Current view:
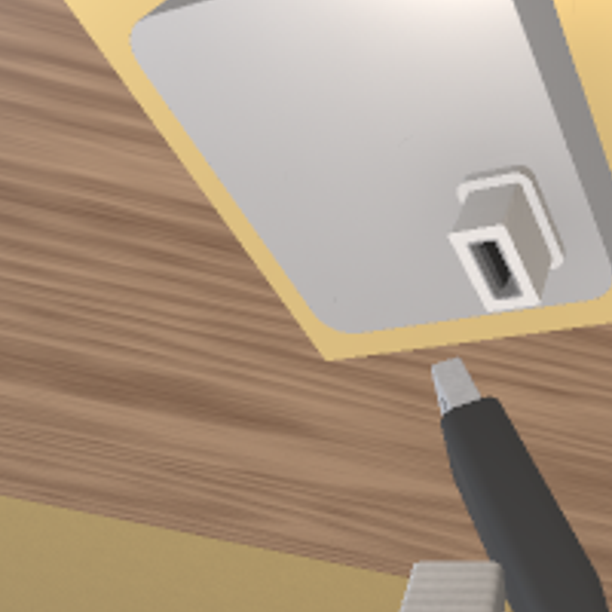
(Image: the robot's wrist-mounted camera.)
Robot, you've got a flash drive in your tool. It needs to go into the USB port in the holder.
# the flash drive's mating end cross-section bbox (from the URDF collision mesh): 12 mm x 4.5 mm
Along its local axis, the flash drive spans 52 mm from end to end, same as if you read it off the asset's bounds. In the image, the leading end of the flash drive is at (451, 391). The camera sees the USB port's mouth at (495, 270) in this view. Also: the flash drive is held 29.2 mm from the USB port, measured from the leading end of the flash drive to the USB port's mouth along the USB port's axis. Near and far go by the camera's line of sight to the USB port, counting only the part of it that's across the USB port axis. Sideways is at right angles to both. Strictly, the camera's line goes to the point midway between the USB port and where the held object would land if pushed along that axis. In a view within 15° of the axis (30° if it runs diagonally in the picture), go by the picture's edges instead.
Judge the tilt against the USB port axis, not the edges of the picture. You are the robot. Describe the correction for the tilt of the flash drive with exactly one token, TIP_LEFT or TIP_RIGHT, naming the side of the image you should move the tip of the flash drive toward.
TIP_RIGHT
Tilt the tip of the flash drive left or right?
Right
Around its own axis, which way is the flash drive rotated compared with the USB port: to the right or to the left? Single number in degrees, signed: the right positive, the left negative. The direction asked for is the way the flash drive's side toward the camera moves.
15
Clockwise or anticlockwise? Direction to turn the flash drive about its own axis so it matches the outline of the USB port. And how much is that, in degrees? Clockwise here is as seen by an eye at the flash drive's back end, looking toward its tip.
anticlockwise, 15°
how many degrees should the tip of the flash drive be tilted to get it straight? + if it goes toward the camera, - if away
+21°
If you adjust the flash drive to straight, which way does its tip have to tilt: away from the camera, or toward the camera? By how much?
Toward the camera, 21 degrees
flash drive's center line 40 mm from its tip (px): (548, 584)
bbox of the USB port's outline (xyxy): [469, 240, 520, 298]
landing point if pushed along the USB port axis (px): (495, 270)
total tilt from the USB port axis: 34°
